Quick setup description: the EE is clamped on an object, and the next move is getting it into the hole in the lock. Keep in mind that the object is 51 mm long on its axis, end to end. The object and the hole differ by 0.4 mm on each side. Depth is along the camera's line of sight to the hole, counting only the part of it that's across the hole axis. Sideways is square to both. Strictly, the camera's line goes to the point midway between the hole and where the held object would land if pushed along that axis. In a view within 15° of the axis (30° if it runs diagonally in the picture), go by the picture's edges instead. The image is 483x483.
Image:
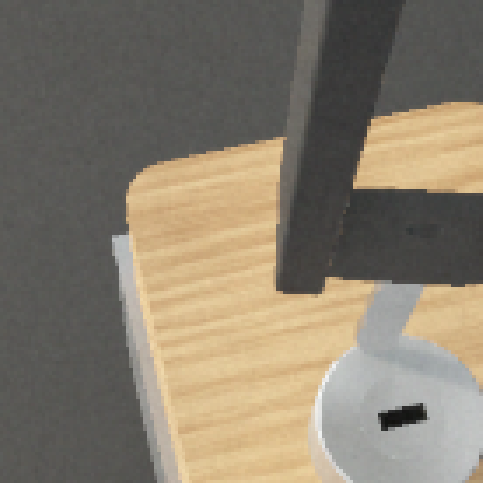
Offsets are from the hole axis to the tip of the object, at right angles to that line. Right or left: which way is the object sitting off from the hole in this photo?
left
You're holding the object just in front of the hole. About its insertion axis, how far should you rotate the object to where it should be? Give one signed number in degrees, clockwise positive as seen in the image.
-17°
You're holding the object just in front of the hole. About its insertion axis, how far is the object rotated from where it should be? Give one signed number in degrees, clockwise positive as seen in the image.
+17°
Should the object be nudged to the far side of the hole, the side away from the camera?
No
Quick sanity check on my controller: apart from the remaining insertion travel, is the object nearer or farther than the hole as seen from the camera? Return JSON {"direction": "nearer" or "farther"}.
{"direction": "farther"}
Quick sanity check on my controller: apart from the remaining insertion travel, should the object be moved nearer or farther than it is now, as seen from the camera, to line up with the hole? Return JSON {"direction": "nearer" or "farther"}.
{"direction": "nearer"}
